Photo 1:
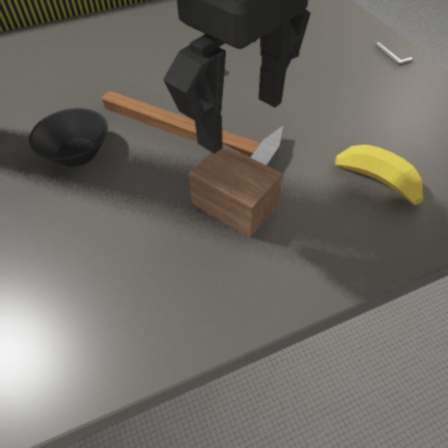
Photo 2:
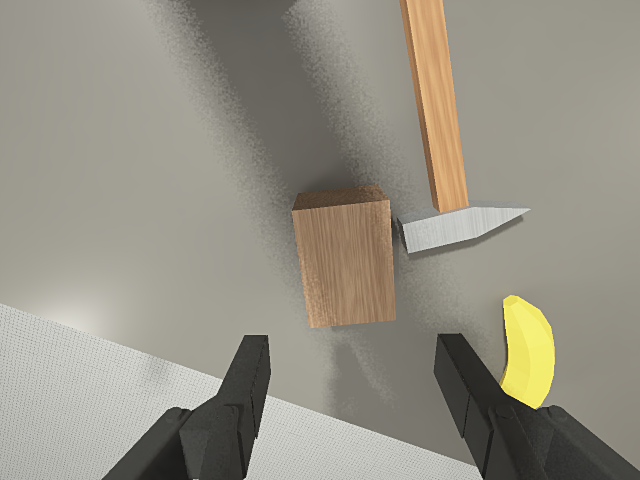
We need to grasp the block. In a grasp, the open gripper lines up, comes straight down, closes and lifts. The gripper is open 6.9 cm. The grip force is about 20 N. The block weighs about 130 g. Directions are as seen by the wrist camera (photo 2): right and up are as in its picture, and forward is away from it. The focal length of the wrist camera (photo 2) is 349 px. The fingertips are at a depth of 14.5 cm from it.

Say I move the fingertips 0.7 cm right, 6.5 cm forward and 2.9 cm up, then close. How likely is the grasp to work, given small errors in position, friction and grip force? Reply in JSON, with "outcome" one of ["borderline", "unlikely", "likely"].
{"outcome": "borderline"}

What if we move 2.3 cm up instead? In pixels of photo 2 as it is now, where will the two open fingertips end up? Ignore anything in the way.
(269, 298) and (435, 296)

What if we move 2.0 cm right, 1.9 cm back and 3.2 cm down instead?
(316, 460) and (507, 460)

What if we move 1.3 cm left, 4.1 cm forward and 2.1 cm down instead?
(255, 367) and (384, 366)

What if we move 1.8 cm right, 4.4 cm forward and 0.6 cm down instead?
(314, 338) and (441, 337)
